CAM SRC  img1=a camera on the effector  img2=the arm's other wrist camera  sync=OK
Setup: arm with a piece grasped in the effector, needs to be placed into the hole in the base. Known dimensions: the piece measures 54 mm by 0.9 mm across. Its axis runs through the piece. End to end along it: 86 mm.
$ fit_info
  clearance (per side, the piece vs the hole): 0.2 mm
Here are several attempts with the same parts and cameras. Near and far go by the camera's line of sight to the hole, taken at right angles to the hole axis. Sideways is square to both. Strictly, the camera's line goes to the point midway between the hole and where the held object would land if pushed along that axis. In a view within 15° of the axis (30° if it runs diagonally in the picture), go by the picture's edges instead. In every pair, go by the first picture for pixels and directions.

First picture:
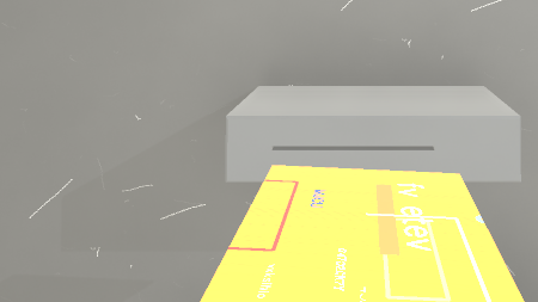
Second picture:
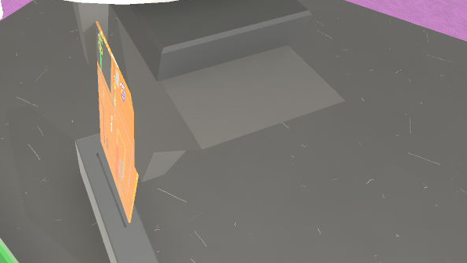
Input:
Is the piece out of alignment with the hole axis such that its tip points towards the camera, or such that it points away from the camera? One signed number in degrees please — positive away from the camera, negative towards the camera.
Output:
0
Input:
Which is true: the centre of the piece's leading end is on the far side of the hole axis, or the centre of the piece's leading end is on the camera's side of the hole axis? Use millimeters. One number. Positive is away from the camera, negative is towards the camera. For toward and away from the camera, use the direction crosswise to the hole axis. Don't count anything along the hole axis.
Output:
-1.0
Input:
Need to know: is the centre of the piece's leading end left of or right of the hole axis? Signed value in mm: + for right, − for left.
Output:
4.3

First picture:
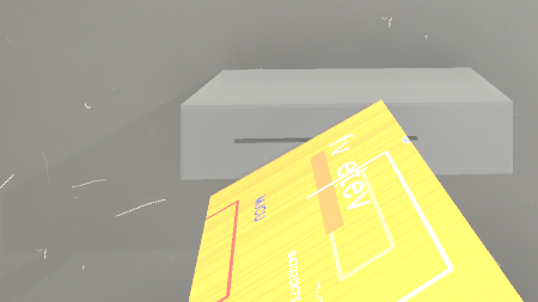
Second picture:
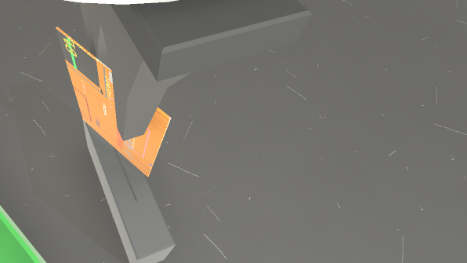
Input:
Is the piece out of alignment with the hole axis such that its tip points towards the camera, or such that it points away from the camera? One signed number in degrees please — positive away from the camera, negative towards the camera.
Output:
-2
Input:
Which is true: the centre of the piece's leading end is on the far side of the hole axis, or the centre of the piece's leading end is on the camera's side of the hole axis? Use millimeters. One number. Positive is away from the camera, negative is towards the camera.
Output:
1.8
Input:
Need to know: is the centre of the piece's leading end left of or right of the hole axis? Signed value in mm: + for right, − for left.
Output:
-7.3

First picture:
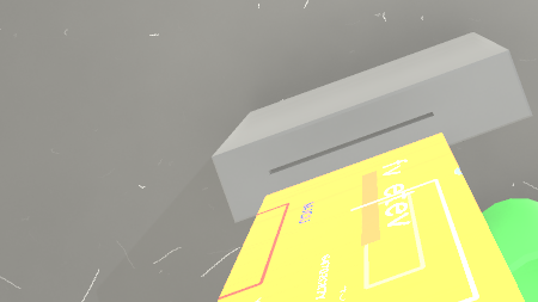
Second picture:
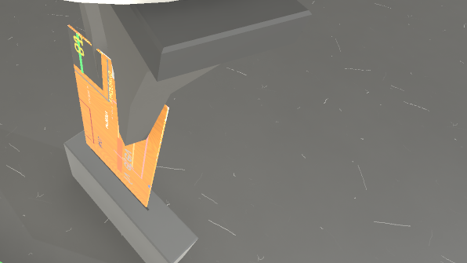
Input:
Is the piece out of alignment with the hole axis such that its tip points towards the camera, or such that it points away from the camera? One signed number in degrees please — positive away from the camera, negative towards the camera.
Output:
0
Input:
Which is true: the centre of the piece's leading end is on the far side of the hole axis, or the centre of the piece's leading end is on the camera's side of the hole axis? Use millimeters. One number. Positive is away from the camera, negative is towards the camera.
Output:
2.5
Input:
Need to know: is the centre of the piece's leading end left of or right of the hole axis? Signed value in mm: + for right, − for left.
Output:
1.4

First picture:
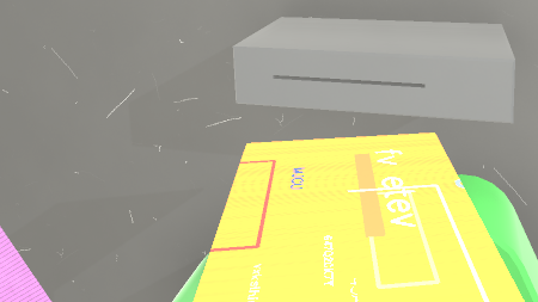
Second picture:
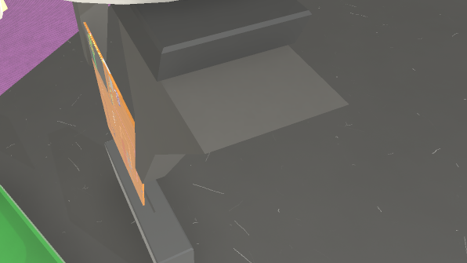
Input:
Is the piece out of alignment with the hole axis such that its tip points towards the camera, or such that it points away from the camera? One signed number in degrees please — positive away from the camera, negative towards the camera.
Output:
9
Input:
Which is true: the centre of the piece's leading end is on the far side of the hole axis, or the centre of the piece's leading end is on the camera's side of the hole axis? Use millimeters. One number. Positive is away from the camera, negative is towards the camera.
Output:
2.5
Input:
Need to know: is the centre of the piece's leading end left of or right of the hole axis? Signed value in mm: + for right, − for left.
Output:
8.0

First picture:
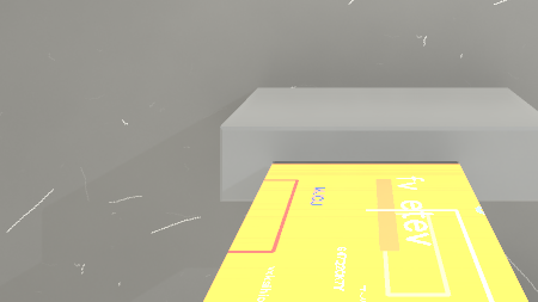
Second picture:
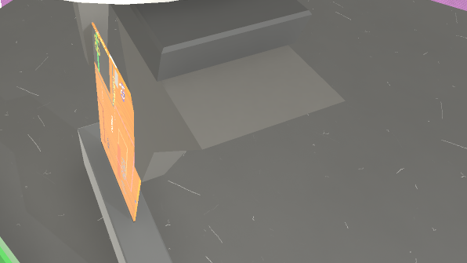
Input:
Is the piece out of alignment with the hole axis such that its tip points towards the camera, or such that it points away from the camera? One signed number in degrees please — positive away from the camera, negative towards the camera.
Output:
0
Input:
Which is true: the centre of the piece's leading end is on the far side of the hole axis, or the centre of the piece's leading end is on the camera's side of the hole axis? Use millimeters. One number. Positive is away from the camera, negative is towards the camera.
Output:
0.0
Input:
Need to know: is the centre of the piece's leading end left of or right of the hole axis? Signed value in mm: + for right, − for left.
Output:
0.0
